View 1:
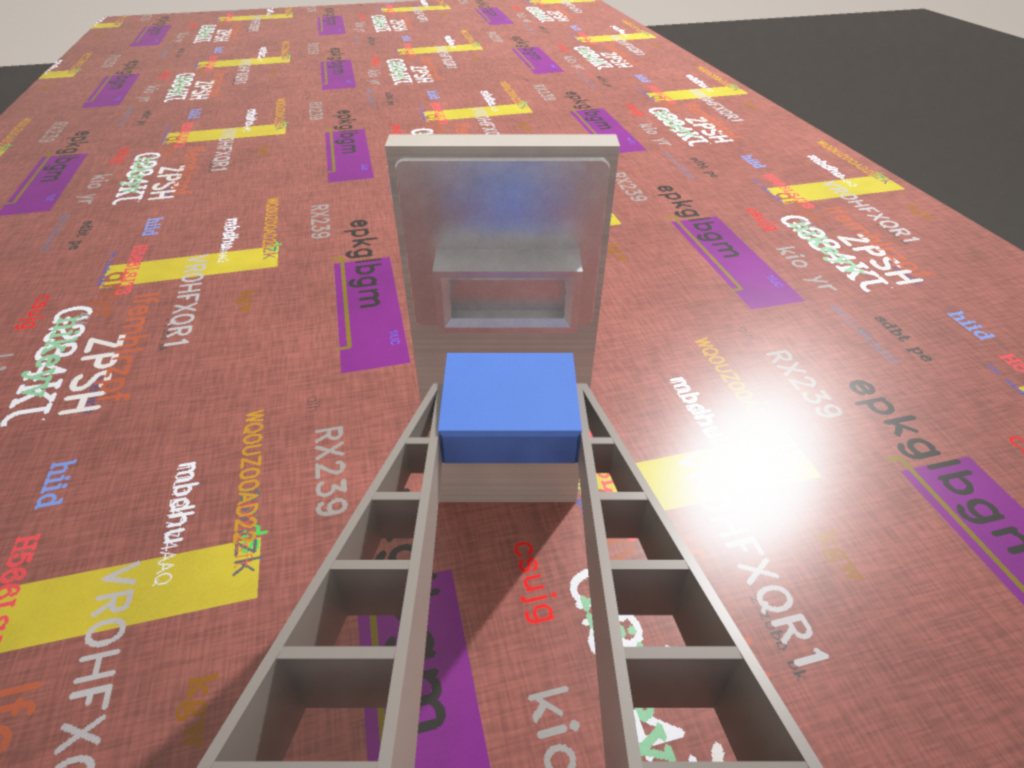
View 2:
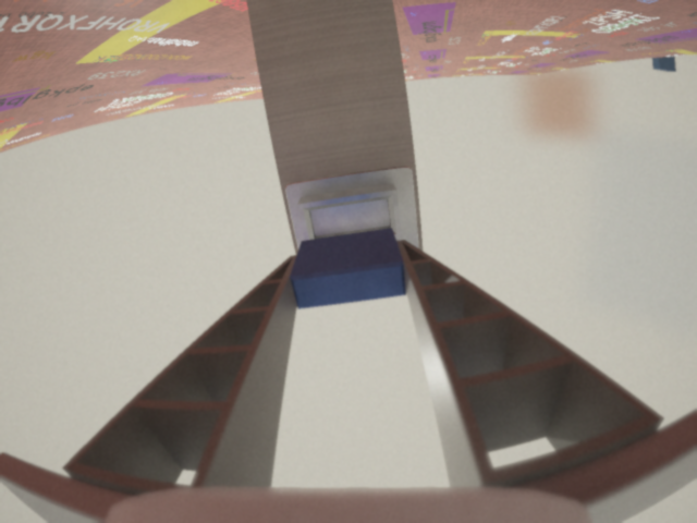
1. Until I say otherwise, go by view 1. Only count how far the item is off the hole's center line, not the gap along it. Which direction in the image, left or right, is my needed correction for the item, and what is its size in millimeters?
Left, 0.7 mm
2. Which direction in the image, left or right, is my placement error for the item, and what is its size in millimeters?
Right, 0.7 mm
